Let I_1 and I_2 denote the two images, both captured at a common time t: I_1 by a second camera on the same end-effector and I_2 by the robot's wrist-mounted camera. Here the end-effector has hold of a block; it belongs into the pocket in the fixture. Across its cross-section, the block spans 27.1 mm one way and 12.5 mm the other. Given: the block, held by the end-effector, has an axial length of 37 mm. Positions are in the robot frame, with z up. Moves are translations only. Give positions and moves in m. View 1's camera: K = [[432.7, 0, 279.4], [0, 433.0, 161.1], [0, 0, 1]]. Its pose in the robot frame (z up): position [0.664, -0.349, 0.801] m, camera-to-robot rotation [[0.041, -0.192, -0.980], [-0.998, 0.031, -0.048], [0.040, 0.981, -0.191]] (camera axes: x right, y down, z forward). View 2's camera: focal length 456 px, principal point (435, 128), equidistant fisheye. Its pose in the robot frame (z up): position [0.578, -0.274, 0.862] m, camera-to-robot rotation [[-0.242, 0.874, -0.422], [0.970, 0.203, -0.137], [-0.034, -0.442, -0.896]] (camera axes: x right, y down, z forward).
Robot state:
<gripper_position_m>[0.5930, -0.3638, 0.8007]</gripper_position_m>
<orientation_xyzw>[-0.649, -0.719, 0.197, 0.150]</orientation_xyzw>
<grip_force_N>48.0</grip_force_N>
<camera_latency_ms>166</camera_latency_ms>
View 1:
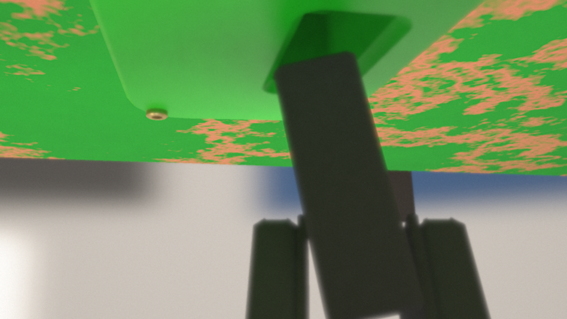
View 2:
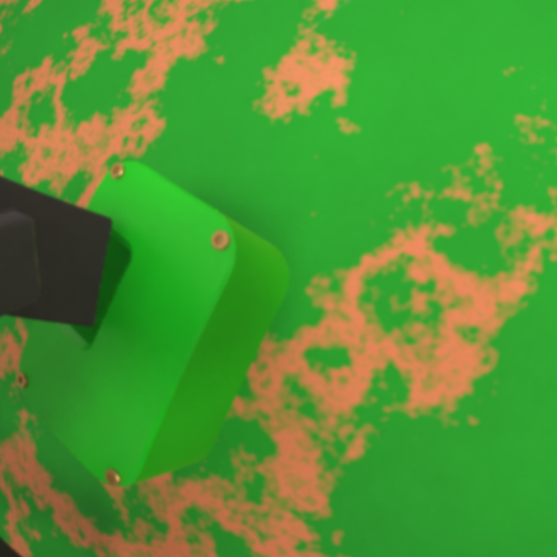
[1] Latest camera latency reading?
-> 166 ms

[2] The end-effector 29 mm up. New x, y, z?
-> [0.5930, -0.3638, 0.8297]

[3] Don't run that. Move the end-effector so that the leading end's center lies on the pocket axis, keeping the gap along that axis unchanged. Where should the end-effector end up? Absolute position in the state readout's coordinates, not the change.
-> [0.5976, -0.3655, 0.8007]
